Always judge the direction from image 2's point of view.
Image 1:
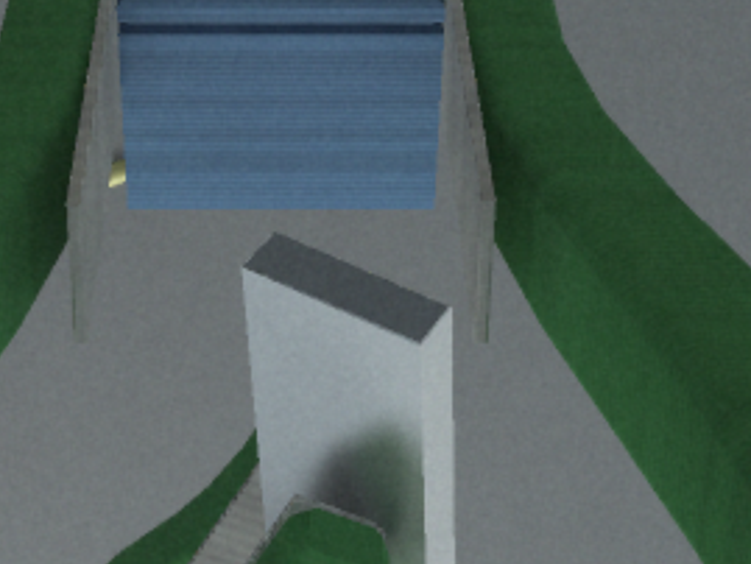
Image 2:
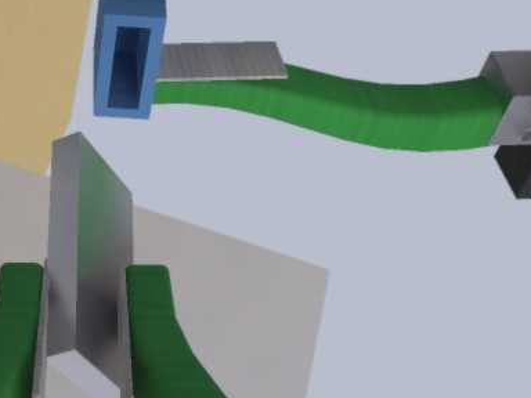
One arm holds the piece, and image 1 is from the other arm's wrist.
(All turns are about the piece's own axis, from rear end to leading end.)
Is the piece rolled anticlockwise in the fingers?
Yes

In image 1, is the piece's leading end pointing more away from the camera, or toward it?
Toward
